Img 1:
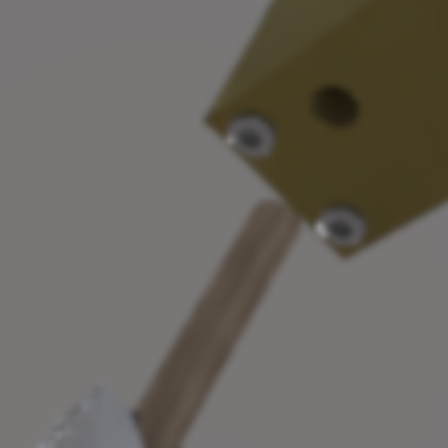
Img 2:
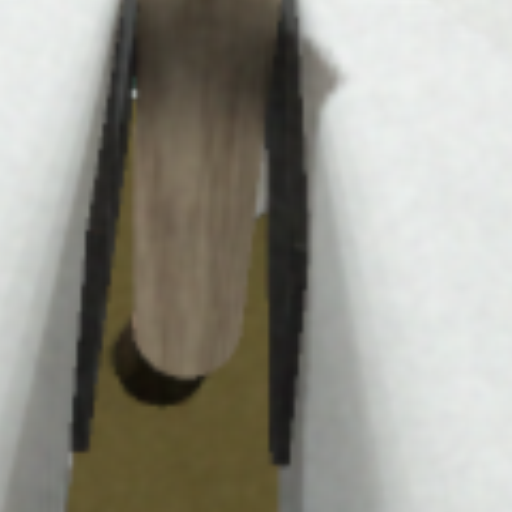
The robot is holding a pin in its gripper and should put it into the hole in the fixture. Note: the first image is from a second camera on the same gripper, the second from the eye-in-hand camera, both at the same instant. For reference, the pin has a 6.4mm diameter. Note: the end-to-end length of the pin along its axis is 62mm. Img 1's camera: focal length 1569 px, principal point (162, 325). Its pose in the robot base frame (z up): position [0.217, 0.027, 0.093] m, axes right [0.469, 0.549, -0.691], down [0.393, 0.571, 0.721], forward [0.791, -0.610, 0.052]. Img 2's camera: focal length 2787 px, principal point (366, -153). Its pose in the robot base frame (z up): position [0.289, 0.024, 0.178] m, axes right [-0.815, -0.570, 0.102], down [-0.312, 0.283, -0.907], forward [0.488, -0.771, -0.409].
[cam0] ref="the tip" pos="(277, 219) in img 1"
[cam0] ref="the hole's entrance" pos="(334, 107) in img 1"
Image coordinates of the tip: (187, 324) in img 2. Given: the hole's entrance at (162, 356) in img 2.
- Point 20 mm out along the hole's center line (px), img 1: (289, 198)
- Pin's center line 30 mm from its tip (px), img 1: (171, 403)
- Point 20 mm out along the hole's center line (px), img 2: (167, 306)
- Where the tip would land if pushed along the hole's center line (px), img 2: (177, 390)
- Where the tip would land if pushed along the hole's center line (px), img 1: (340, 93)
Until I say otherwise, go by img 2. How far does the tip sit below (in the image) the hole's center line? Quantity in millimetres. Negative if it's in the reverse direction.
2.3
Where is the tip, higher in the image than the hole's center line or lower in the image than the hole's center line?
Lower
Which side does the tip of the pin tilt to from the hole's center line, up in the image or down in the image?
Down
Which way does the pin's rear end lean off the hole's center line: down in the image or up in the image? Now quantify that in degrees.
Up, 9°
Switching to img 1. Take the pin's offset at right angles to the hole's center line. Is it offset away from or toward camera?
Toward
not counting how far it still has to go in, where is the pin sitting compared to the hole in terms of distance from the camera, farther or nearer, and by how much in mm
nearer, 2.6 mm
